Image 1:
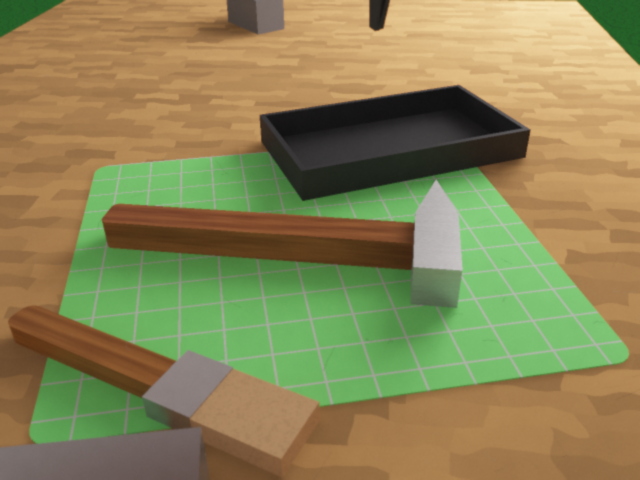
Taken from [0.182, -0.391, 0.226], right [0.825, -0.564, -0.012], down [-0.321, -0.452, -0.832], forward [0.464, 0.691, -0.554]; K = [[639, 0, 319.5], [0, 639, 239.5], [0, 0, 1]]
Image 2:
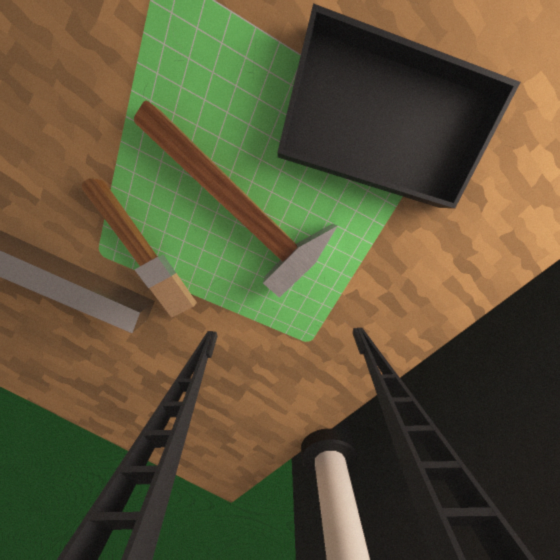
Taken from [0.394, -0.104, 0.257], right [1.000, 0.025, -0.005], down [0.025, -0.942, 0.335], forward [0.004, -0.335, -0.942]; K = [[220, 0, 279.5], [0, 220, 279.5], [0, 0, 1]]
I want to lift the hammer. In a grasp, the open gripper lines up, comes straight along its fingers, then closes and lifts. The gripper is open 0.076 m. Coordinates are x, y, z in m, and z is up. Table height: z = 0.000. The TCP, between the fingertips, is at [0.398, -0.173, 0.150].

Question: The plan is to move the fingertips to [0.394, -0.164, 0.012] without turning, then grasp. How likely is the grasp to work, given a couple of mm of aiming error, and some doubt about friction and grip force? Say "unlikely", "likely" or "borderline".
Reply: unlikely
